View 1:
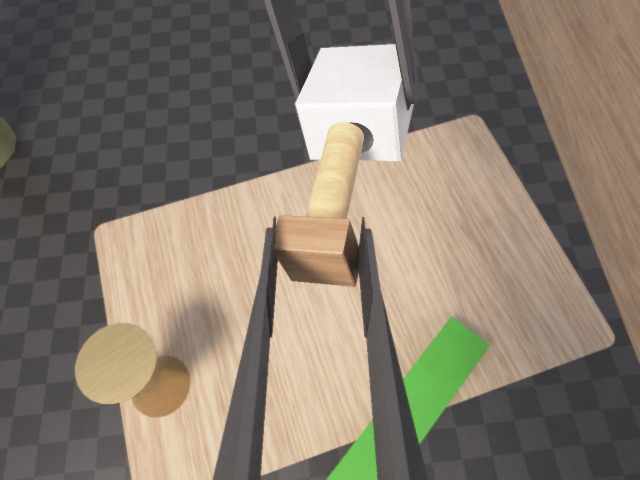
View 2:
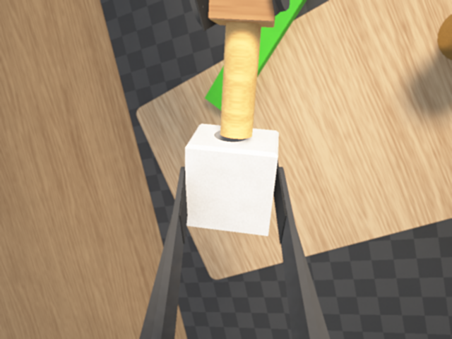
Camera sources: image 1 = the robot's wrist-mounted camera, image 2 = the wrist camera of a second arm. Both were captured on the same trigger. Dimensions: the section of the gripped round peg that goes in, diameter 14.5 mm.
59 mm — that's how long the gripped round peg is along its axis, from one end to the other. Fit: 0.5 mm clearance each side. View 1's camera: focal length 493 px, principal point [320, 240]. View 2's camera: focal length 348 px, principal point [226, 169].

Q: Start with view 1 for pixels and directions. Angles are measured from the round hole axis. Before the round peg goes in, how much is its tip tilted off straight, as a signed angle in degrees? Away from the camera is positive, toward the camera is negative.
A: -9°

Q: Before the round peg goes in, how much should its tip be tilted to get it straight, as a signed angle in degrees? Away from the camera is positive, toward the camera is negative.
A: +9°

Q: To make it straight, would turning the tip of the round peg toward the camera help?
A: No

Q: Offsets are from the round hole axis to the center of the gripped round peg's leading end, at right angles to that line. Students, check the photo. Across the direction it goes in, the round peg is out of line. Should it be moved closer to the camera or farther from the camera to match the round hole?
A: Farther

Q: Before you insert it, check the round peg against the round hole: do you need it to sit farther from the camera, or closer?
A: Farther

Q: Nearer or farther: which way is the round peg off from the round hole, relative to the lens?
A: Nearer

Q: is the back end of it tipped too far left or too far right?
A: right

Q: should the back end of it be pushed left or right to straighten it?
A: left

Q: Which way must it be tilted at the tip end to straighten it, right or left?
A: right

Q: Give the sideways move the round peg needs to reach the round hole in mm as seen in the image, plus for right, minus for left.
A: +4 mm

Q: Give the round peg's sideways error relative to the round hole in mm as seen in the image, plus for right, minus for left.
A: -4 mm

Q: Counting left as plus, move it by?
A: -4 mm
